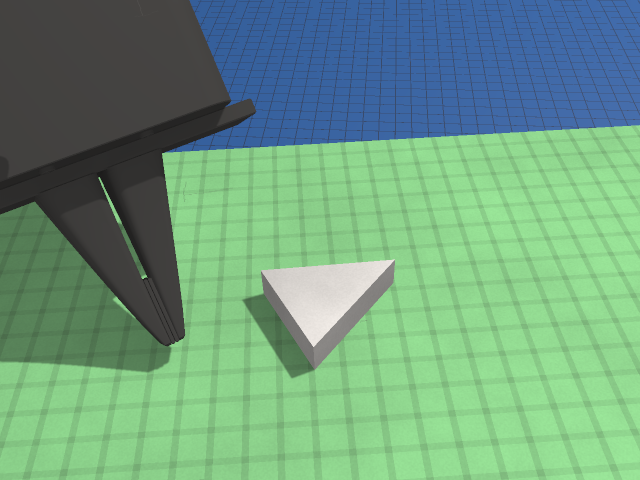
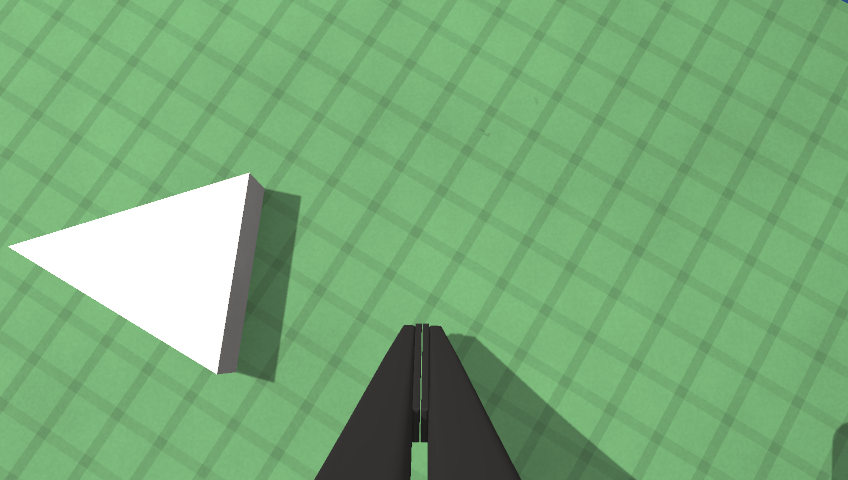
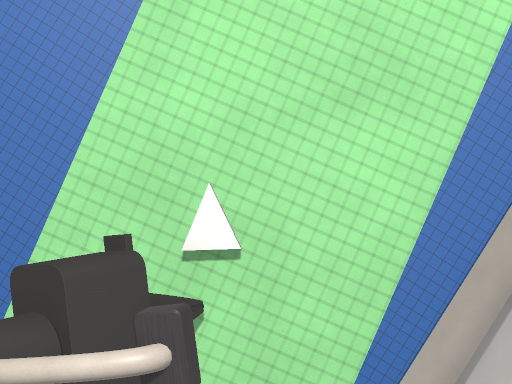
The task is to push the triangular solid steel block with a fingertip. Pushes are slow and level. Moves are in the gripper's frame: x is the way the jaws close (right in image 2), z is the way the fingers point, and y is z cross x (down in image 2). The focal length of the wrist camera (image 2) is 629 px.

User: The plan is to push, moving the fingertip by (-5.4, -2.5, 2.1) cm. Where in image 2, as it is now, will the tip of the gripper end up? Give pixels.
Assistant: (192, 190)

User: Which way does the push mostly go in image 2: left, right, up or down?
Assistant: left

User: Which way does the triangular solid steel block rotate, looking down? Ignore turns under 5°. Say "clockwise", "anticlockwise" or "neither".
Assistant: anticlockwise
